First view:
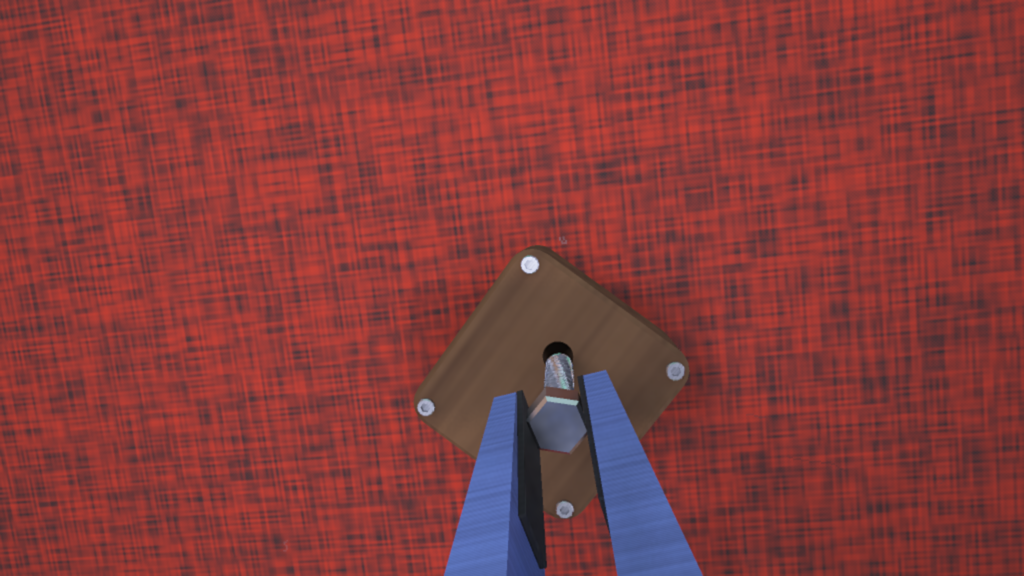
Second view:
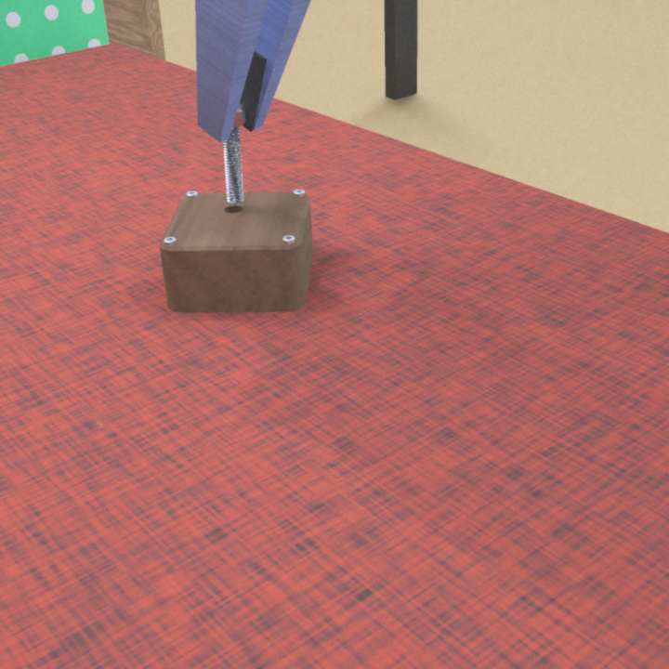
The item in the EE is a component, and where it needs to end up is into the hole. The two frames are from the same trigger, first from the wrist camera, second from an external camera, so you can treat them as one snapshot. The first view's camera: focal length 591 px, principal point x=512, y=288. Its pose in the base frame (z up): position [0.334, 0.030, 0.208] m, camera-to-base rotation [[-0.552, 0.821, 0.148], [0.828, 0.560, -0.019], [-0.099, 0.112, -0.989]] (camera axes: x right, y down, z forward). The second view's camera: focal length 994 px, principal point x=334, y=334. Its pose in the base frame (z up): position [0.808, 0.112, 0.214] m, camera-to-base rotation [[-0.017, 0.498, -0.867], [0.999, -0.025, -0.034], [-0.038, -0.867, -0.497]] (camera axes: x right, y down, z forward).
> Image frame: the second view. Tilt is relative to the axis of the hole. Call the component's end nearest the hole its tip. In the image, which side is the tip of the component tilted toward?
Left
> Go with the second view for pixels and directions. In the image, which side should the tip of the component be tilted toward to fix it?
Right
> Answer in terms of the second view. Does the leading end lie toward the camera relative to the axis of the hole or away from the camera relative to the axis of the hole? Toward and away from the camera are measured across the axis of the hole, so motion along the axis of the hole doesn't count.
toward
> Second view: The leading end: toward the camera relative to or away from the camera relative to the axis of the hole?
toward
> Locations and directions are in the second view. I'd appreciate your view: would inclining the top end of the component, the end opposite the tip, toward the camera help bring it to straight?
No
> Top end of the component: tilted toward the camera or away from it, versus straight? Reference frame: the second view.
Toward
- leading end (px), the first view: x=559, y=365
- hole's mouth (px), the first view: x=557, y=356
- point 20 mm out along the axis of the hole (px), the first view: x=556, y=373
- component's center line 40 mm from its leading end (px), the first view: x=558, y=417
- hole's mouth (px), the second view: x=233, y=209
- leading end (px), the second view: x=235, y=200
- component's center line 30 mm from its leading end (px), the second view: x=231, y=140
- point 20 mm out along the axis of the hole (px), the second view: x=229, y=169
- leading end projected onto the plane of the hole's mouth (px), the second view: x=236, y=210
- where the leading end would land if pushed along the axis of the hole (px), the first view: x=559, y=362
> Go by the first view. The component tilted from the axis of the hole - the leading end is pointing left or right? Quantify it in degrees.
left, 1°
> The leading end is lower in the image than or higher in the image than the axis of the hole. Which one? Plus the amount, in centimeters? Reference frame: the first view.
lower, 0.2 cm
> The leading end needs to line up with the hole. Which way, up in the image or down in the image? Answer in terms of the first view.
up
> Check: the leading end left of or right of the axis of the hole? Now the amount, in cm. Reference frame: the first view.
right, 0.1 cm
